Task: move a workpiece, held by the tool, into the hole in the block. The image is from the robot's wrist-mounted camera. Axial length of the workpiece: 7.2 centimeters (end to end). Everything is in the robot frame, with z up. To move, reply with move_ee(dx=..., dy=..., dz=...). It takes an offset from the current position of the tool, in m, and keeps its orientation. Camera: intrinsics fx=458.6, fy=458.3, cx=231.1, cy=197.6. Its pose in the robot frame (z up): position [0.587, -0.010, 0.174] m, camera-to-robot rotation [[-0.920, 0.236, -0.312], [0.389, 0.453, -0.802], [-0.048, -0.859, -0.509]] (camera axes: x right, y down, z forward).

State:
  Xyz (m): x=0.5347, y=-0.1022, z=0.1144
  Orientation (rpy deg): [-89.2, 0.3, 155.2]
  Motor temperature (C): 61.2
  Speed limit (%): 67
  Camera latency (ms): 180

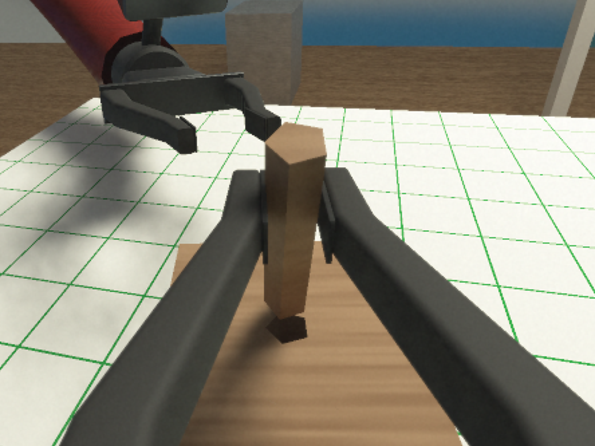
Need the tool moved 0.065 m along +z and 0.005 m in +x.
move_ee(dx=0.0050, dy=0.0000, dz=0.0650)
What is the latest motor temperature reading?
61.2 C
